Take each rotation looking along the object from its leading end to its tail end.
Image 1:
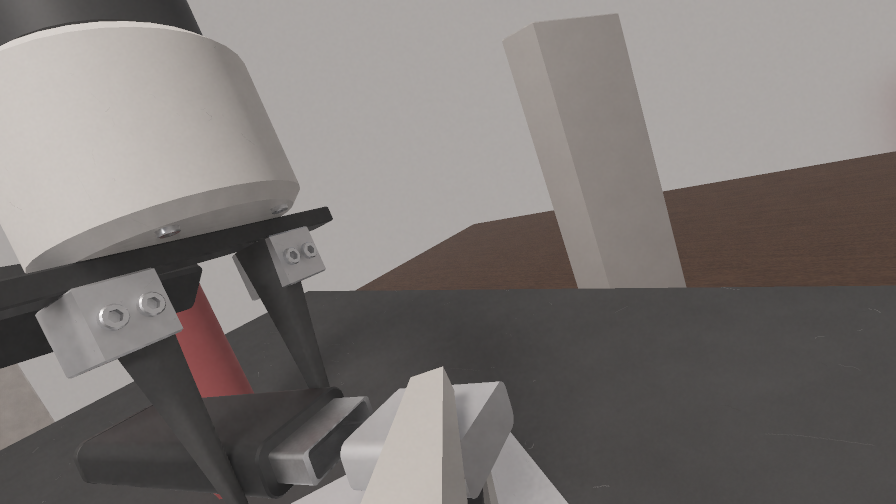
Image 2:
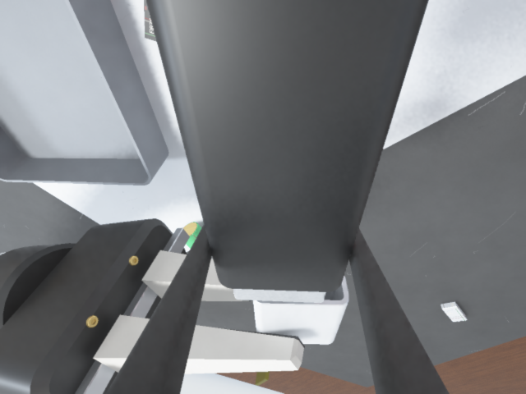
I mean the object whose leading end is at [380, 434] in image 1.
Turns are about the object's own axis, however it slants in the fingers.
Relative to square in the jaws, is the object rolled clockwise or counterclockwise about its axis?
counterclockwise
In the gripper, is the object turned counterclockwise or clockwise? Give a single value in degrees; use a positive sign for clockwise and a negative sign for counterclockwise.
-13
